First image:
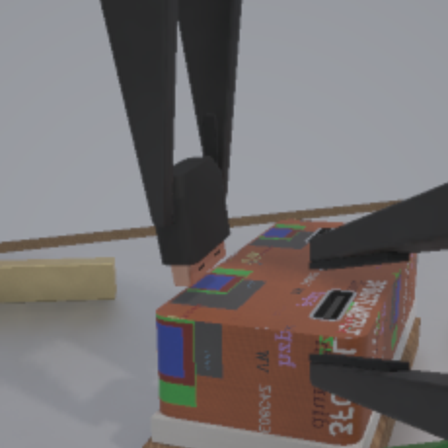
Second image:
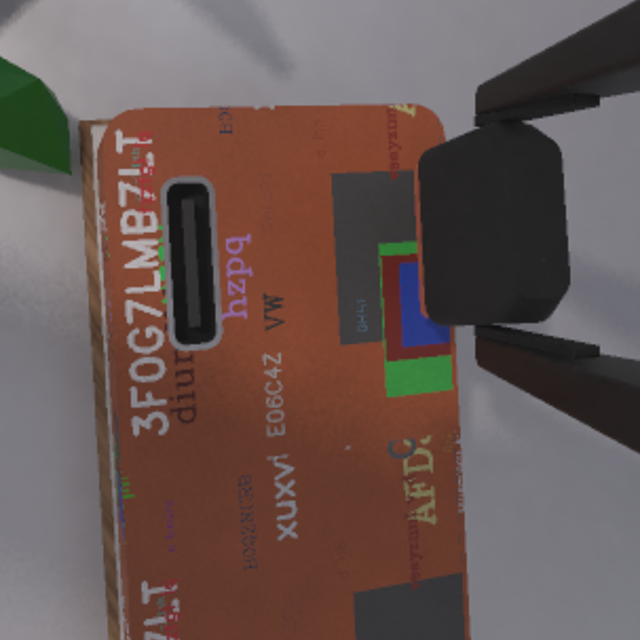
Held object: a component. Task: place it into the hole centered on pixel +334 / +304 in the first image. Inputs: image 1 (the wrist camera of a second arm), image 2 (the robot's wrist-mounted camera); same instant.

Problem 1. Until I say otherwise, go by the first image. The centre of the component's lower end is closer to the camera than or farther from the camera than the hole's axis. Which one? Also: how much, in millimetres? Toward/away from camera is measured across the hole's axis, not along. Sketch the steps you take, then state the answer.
Leading end at (201, 269), hole at (334, 304)
Gap along the axis ≈ 8.1 mm
Pushed straight in, it lands at (201, 292)
Its miss has a component of 10.6 px farther from the camera
Scale that way ≈ 0.94 px/mm
Offset = 10.6 / 0.94 = 11.3 mm
Final answer: farther, 11.3 mm
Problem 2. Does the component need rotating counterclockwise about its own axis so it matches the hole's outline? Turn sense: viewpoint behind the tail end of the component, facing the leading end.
yes
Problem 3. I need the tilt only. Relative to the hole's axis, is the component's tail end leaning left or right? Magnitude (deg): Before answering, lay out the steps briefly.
Leading end at (201, 269)
30 mm back along its center line: (186, 181)
If it were straight, that would be at (199, 179)
The difference has a component of 12.3 px left
At about 3.11 px/mm, that's 12.3 / 3.11 = 4.0 mm
Its tail end leans asin(4.0 / 30) = 8° that way, so its leading end points right
Final answer: left, 8 degrees
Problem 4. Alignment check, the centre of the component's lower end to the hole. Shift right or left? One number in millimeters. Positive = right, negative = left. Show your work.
Leading end at (201, 269), hole at (334, 304)
Gap along the axis ≈ 8.1 mm
Pushed straight in, it lands at (201, 292)
Its miss has a component of 132.3 px left
Scale that way ≈ 3.05 px/mm
Offset = 132.3 / 3.05 = 43.4 mm
Final answer: 43.4
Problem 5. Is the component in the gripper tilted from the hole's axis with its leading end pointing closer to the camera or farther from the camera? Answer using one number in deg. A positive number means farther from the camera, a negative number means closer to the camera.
5
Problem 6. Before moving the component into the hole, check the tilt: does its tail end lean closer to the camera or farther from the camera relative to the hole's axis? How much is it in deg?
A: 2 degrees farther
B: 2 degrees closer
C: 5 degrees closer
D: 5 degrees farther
C
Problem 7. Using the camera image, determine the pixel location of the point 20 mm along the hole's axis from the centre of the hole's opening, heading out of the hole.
(336, 243)
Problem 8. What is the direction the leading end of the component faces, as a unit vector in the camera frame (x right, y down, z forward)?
[0.15, 0.91, 0.39]
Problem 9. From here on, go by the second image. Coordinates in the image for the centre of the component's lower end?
(433, 240)
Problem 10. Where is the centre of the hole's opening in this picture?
(191, 263)
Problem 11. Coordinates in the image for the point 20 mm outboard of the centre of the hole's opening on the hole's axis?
(207, 268)
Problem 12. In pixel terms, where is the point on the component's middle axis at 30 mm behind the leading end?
(521, 220)
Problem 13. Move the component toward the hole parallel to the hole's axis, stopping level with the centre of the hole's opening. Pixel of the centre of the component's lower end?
(417, 239)
